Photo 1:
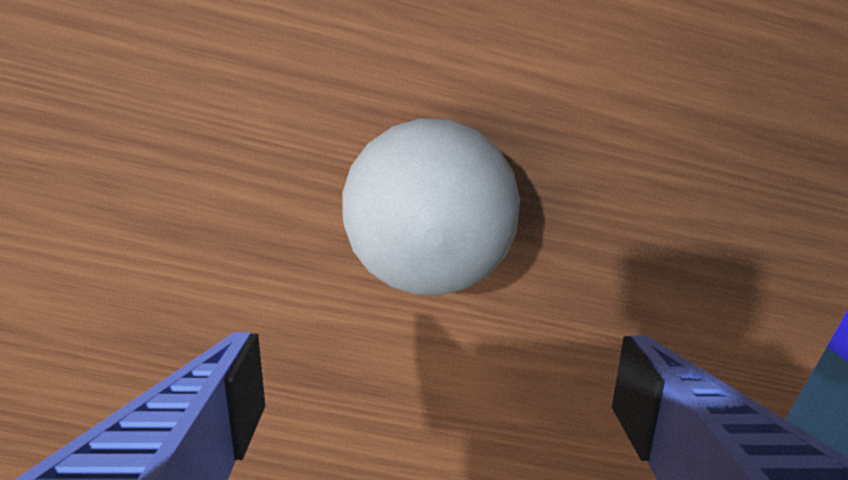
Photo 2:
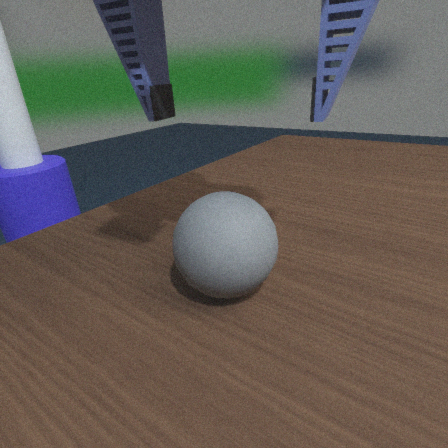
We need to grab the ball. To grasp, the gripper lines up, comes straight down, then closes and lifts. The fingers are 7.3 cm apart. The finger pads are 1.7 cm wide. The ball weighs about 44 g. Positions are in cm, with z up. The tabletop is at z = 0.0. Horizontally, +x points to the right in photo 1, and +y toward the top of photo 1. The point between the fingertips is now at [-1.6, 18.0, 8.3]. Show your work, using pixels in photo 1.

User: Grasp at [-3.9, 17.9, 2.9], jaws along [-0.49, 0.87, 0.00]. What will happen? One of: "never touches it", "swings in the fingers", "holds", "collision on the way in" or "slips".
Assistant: Open fingertips: [287, 166] and [415, 360]
Their height above the table: 2.9 cm
Way in: clear.
The fingers overlap it by 1.3 cm from their tips.
They meet a corner or a slope.
That's too steep for friction to hold.
Answer: slips
